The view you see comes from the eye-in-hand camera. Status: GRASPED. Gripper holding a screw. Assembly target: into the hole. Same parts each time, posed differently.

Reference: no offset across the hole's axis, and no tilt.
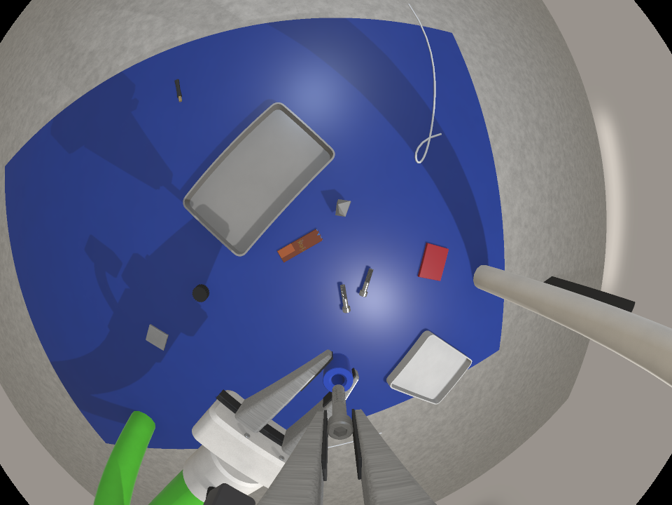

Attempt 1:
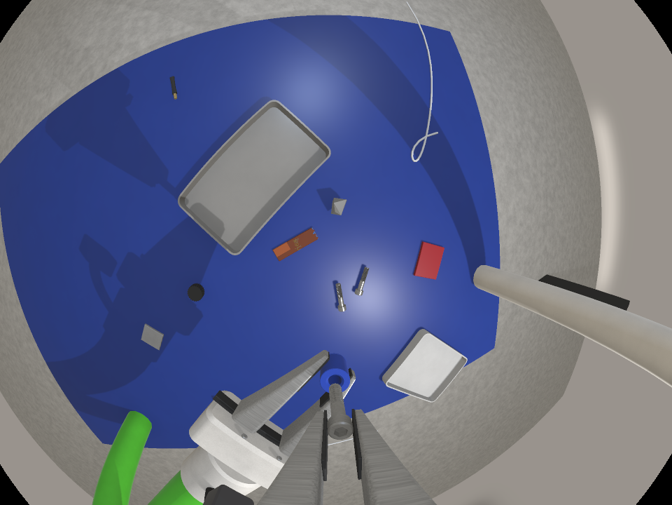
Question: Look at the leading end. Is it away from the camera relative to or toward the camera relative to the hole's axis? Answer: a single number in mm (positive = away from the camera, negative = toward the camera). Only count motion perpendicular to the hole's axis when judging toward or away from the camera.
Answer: -1
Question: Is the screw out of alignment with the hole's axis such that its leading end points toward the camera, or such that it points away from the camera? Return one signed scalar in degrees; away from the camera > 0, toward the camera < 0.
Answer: -1
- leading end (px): (335, 388)
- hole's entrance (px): (334, 381)
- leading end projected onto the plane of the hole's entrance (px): (334, 379)

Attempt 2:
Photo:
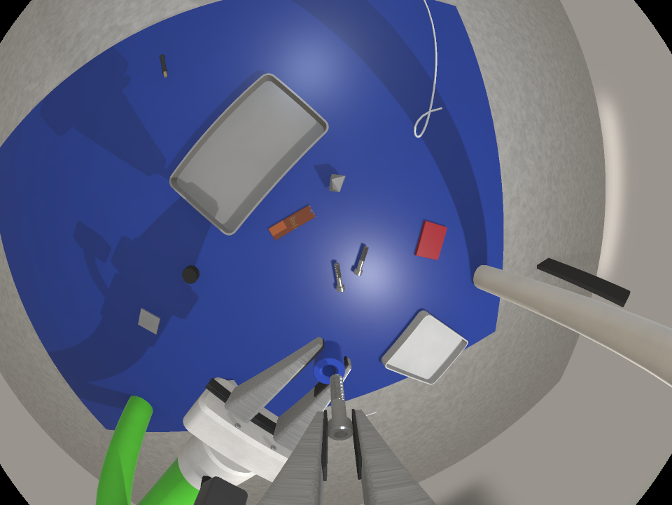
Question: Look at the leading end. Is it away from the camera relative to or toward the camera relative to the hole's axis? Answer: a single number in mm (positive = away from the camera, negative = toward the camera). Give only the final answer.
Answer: 1
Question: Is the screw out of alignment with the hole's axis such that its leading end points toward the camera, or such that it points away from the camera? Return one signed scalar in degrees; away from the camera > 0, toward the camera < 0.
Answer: -9
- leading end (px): (336, 378)
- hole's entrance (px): (329, 371)
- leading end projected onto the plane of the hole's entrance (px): (336, 372)

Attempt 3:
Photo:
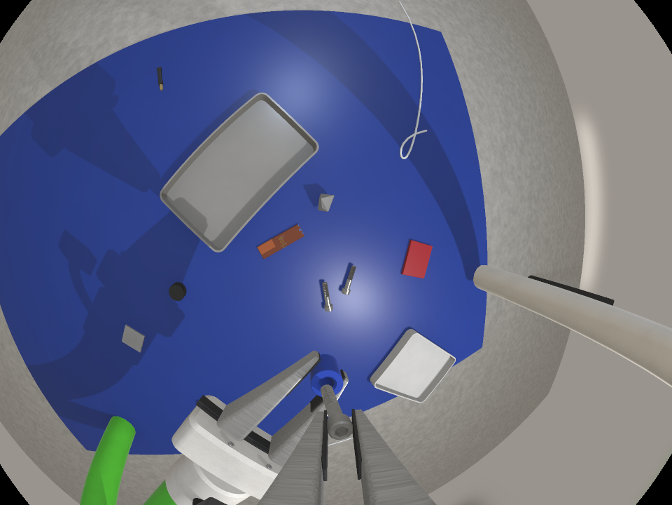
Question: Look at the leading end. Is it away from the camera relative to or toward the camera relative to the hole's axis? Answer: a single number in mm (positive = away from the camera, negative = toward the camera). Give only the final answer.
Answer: 3
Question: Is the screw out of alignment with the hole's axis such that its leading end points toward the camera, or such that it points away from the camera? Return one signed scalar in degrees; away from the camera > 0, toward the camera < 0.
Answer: -1
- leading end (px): (326, 389)
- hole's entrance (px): (327, 384)
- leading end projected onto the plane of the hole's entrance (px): (326, 388)

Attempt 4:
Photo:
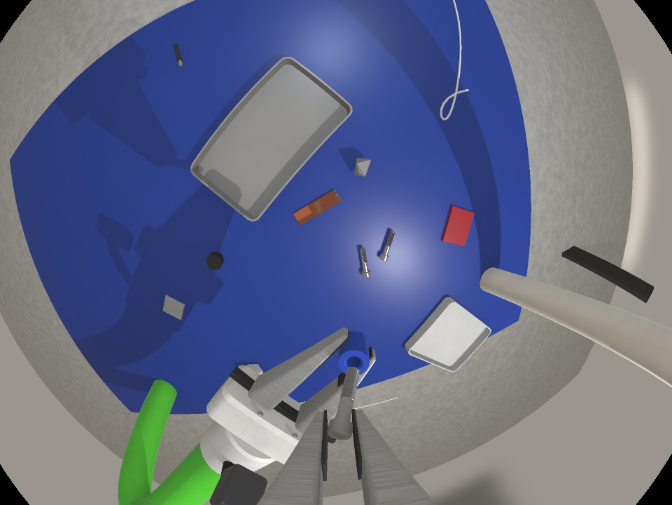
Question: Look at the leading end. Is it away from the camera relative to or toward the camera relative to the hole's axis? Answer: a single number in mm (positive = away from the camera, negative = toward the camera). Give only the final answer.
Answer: -2
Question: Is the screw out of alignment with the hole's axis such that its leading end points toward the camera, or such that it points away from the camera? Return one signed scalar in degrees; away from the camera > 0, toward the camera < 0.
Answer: -17
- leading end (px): (353, 370)
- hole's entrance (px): (353, 363)
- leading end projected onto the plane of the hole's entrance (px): (353, 360)
